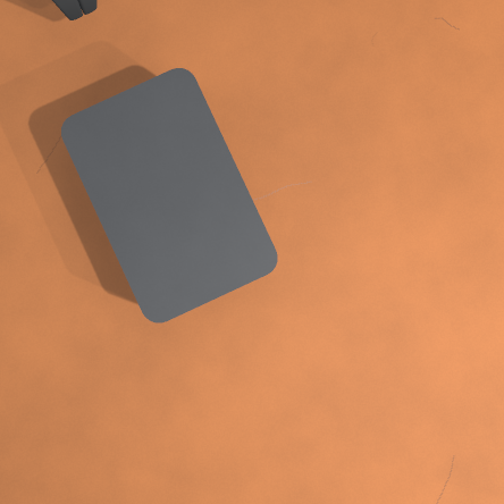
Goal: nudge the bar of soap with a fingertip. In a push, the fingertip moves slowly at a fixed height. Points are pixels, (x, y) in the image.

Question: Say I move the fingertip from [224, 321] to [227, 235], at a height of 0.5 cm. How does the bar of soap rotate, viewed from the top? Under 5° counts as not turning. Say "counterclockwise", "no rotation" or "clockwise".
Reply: counterclockwise
